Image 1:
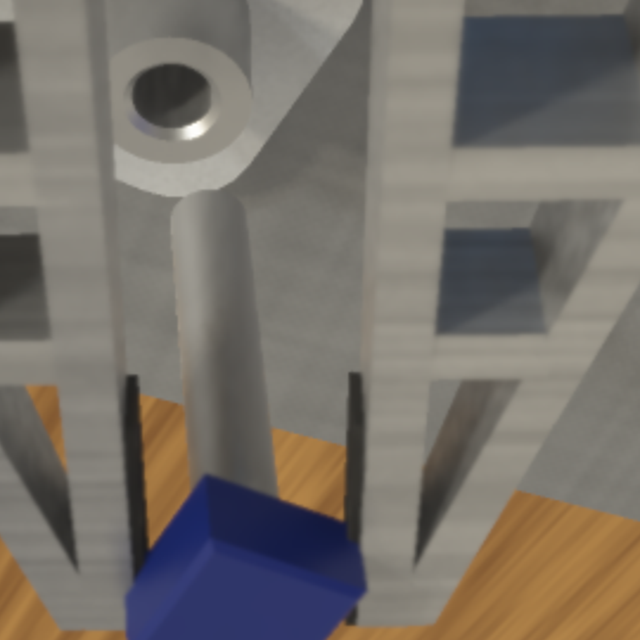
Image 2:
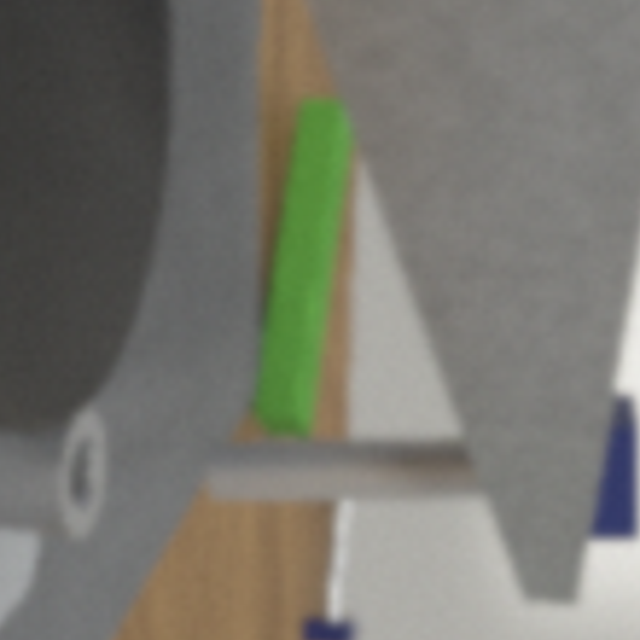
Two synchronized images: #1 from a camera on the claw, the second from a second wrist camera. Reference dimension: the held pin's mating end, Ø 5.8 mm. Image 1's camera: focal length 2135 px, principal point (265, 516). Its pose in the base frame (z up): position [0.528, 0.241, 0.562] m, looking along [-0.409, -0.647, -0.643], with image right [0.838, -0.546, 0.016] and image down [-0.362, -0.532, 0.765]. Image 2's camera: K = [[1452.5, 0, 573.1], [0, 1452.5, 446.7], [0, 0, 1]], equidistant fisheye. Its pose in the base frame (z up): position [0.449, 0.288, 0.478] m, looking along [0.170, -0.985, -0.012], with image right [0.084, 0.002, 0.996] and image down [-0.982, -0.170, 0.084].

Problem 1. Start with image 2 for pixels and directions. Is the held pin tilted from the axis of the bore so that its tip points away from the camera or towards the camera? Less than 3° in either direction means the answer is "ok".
ok
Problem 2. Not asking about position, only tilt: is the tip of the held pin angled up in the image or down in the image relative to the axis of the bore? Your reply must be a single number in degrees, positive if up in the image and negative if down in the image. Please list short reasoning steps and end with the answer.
Tip at (214, 471)
30 mm back along its center line: (523, 467)
If it were straight, that would be at (523, 498)
The difference has a component of 31.2 px up in the image
At about 10.63 px/mm, that's 31.2 / 10.63 = 2.9 mm
Its tail end leans asin(2.9 / 30) = 6° that way, so its tip points down in the image
Answer: -6
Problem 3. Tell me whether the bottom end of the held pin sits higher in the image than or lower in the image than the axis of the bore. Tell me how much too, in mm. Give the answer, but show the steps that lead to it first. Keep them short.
Tip at (214, 471), bore at (84, 473)
Gap along the axis ≈ 12.4 mm
Pushed straight in, it lands at (94, 460)
Its miss has a component of 14.3 px up in the image
Scale that way ≈ 10.28 px/mm
Offset = 14.3 / 10.28 = 1.4 mm
Answer: higher, 1.4 mm
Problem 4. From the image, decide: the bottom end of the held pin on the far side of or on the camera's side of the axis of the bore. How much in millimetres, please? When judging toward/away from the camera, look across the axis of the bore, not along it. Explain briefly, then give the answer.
Image 2: tip at (214, 471), bore at (84, 473)
Image 1: tip at (208, 220), bore at (172, 102)
Let g be the gap along the axis, d the offset away from image 2's camera, and s the offset downward in image 2
s ≈ -1.4 mm
In image 2 it looks 12.6 mm out along the axis: 0.94 g + 0.34 d = 12.6
In image 1 it looks 2.9 mm across the axis (right is positive): 0.68 d - 0.73 s = 2.9
Solving: g = 12.4 mm, d = 2.8 mm
Answer: far side, 2.8 mm
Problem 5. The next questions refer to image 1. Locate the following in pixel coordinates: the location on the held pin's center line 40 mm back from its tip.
(246, 616)
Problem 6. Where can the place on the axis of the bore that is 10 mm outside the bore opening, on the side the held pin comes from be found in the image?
(170, 187)
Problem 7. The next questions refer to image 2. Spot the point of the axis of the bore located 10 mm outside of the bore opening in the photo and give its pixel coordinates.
(181, 482)
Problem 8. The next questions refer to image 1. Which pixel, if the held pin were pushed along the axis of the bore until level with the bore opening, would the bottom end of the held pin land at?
(208, 114)
